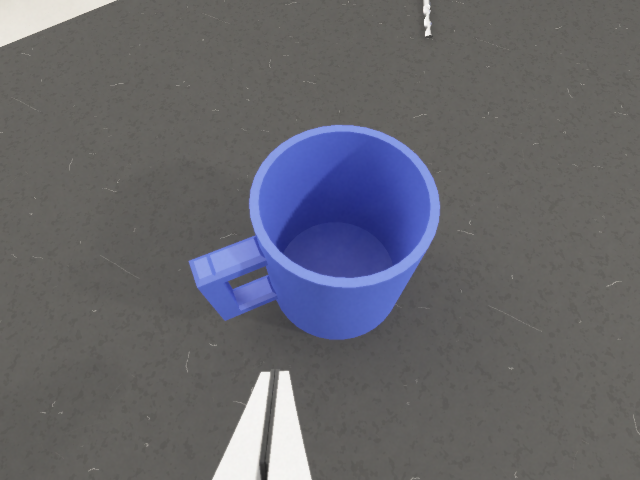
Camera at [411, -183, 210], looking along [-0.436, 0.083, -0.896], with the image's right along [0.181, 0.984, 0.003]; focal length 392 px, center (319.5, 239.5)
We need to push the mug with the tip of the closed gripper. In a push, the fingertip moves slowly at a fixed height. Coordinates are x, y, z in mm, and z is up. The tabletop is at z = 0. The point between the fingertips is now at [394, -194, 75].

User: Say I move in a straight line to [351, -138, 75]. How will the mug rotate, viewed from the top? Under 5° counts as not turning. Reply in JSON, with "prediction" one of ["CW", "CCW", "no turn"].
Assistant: {"prediction": "CCW"}
